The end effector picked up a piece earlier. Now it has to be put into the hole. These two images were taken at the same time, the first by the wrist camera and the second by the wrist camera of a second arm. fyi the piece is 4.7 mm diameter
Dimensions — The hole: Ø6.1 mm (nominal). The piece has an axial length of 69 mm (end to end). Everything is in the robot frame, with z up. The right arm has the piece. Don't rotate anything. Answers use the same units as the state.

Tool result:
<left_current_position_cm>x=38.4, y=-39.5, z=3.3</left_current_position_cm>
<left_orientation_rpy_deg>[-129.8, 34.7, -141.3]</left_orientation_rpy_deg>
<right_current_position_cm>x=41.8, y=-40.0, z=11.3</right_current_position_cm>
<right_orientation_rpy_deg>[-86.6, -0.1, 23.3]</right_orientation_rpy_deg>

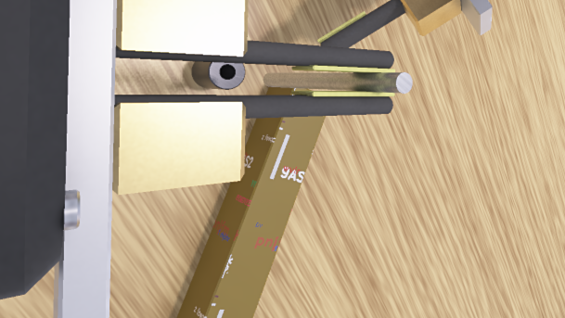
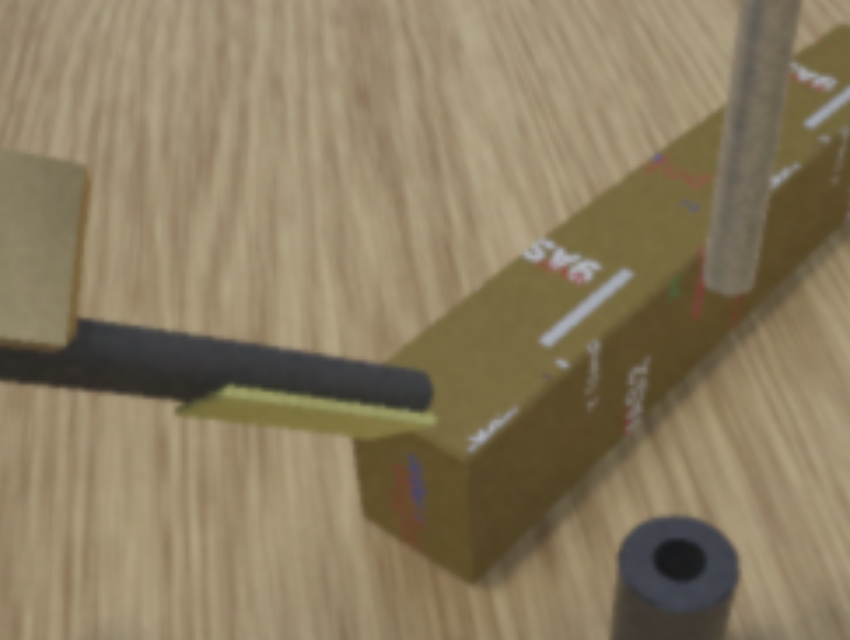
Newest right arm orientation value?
[-86.6, -0.1, 23.3]

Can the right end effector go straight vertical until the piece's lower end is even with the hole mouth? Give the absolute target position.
x=41.8, y=-40.0, z=7.5
